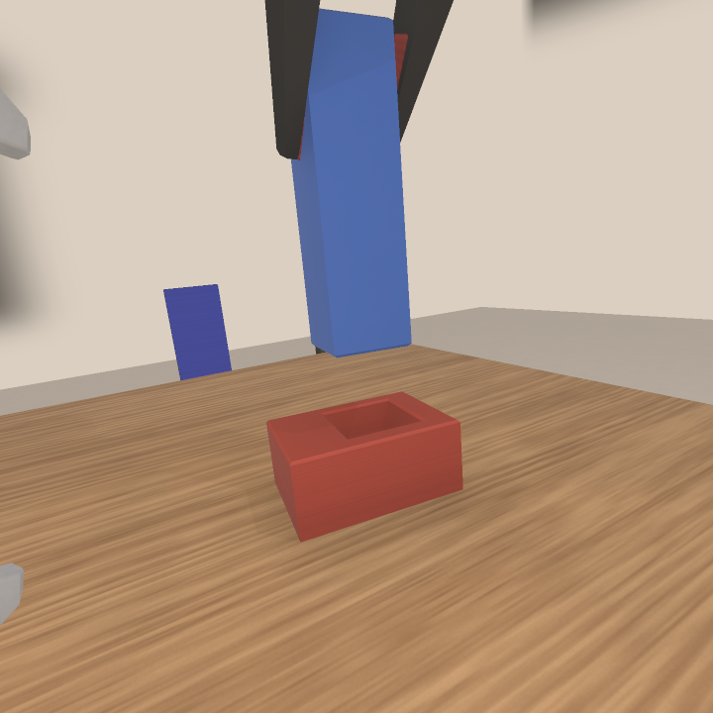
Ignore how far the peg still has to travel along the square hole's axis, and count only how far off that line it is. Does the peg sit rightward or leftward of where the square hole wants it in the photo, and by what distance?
Leftward, 2.1 mm

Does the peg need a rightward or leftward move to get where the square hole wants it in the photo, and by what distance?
Rightward, 2.1 mm
